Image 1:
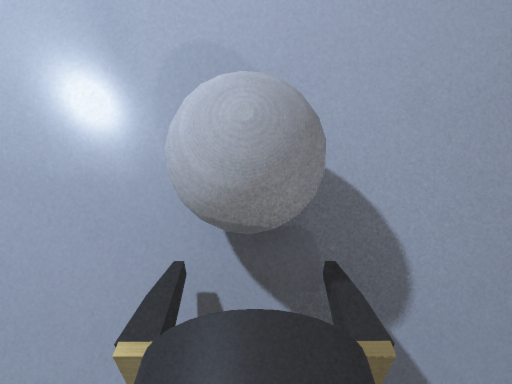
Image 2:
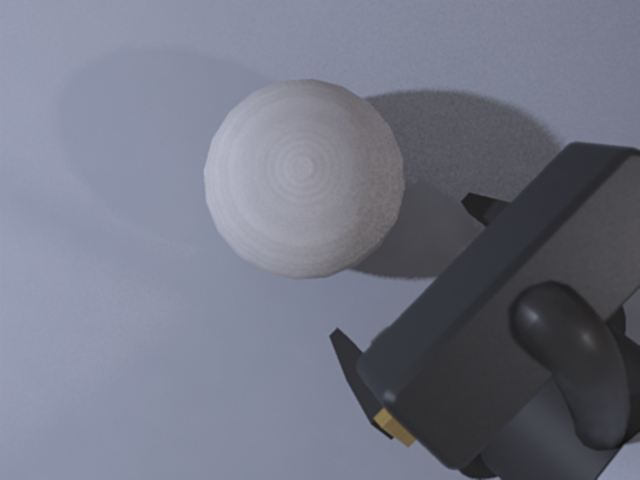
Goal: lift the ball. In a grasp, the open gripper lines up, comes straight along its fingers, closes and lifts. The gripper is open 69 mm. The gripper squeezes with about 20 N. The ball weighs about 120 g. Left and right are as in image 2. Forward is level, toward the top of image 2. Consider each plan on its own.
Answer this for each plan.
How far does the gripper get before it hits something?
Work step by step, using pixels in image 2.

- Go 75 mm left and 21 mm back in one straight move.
Path of the gripper's tip: (403, 268) to (212, 322)
Height above the table: 14 mm to 14 mm
After 34 mm, a finger hits the ball at (377, 223).
Answer: About 34 mm

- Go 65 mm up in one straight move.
Path of the gripper's tip: (403, 268) to (424, 267)
Height above the table: 14 mm to 79 mm
Nothing is in the way.
Answer: All the way

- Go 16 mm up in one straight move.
Path of the gripper's tip: (403, 268) to (407, 268)
Height above the table: 14 mm to 30 mm
Nothing is in the way.
Answer: All the way

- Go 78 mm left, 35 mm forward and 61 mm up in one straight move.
Path of the gripper's tip: (403, 268) to (180, 159)
Height above the table: 14 mm to 75 mm
After 34 mm, a finger hits the ball at (401, 164).
Answer: About 34 mm

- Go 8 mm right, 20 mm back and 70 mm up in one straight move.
Path of the gripper's tip: (403, 268) to (452, 333)
Height above the table: 14 mm to 84 mm
Nothing is in the way.
Answer: All the way
